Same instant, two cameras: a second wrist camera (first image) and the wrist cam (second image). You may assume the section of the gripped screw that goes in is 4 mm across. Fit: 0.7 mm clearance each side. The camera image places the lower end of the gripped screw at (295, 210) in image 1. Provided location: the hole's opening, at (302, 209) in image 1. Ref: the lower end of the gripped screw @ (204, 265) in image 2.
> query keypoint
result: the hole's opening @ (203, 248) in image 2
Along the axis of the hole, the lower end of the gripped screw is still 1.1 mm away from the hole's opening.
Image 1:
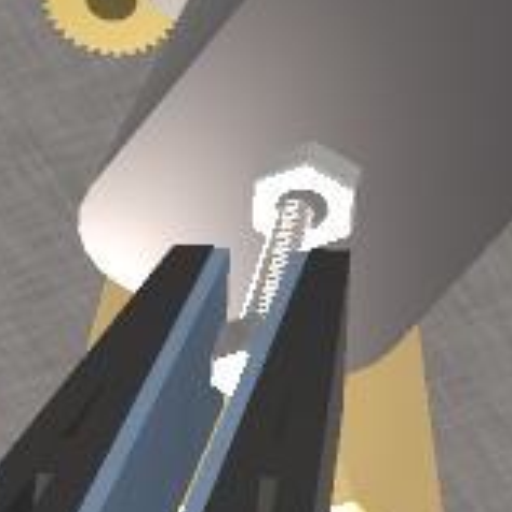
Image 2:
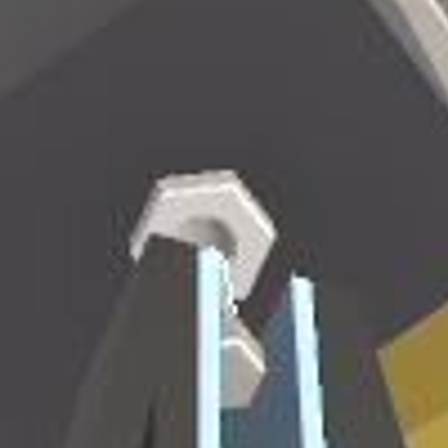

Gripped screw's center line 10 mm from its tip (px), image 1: (268, 293)
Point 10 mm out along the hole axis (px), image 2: (212, 303)
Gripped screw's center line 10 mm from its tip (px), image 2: (214, 322)
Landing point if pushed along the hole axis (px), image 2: (204, 259)
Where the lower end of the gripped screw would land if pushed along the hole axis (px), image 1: (298, 202)
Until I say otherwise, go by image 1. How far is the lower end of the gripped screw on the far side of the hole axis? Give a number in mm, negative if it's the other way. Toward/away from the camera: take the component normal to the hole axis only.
-0.9
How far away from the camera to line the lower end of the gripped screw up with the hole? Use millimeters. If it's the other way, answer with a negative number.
+0.9
